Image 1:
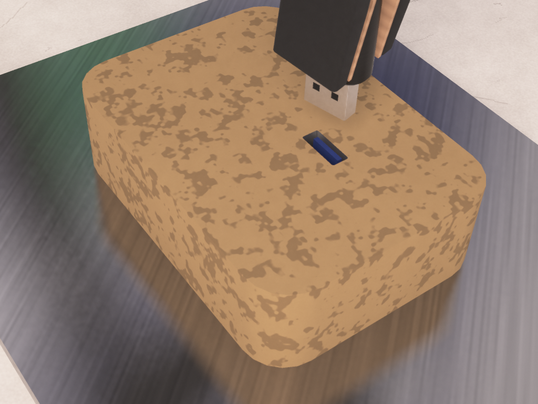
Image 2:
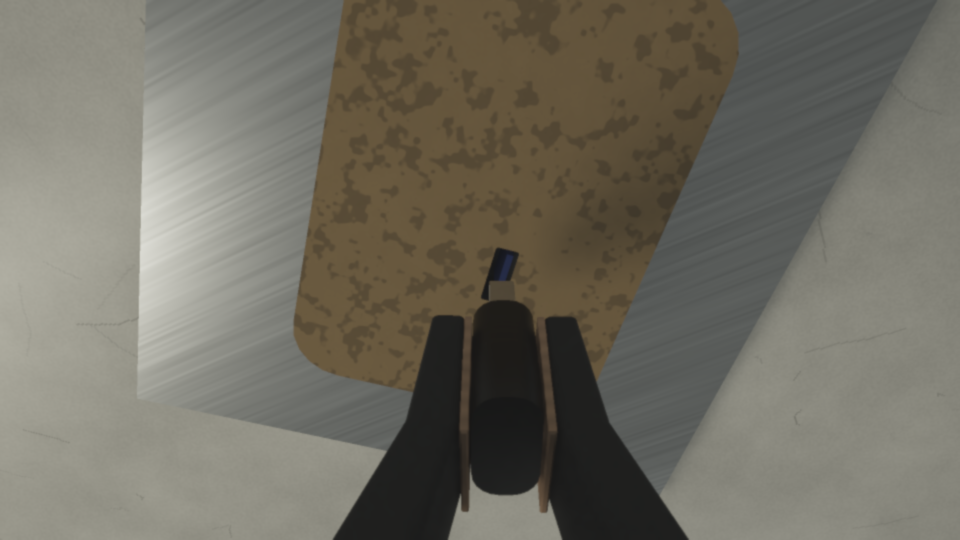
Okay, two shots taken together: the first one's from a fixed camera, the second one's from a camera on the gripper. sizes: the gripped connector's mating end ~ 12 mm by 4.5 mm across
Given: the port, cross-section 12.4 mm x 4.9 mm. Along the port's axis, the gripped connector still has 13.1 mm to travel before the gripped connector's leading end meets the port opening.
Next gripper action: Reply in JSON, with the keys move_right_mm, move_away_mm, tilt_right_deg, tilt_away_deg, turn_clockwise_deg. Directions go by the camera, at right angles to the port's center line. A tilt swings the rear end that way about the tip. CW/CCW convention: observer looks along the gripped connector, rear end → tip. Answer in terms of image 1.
{"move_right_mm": 0.0, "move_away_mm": 0.0, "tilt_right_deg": 0, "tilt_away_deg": 0, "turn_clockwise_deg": 15}

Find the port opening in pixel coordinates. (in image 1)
(324, 147)

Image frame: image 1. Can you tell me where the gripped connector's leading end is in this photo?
(329, 106)

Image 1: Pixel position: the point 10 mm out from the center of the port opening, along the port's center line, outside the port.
(328, 116)

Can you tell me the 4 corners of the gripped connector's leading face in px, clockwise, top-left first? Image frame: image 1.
(303, 100), (314, 91), (355, 112), (344, 122)

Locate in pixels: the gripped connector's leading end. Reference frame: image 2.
(500, 308)

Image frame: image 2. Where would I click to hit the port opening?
(499, 276)

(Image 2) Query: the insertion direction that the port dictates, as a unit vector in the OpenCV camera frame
[0.01, -0.45, 0.89]

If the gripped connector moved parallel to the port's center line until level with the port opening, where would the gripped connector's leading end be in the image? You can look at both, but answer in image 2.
(499, 276)

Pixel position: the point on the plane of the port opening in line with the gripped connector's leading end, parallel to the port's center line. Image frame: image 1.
(325, 147)
